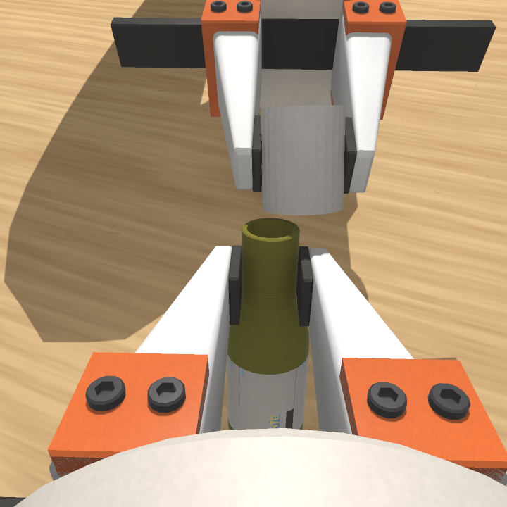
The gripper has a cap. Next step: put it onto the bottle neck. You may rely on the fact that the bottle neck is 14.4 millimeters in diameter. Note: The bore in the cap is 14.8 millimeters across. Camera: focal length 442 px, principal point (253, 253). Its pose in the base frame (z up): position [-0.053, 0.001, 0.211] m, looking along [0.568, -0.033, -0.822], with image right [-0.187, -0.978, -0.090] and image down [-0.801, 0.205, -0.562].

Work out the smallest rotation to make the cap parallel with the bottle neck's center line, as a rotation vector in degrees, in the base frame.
[0, -11, -2]
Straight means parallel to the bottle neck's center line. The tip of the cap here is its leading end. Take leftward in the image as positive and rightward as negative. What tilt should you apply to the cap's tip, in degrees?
3°
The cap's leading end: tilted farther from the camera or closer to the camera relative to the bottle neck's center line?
Closer
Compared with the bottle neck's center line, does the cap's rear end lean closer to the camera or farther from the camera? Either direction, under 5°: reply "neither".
Farther
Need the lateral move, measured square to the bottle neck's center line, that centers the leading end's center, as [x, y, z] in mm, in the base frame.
[-5.6, 9.3, 4.9]
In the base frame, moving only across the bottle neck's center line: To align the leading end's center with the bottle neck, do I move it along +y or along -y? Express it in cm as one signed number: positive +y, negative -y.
0.93
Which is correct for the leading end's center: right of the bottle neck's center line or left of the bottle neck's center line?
Right
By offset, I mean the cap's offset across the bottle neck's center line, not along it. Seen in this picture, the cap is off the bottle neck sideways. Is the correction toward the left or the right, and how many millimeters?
Toward the left, 7.8 mm
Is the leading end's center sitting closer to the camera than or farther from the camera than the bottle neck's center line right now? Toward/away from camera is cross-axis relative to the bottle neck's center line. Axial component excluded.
Farther
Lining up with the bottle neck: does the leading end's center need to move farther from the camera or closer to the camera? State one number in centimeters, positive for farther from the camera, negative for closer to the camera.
-0.90
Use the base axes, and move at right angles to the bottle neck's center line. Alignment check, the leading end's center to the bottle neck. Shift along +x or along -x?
-x
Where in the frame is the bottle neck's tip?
(270, 228)
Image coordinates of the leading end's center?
(302, 208)
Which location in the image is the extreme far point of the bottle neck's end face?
(272, 217)
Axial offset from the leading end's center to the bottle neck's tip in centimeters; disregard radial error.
0.22 cm
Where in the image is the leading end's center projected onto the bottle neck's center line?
(271, 219)
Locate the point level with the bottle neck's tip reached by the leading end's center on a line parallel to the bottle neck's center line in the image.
(302, 216)
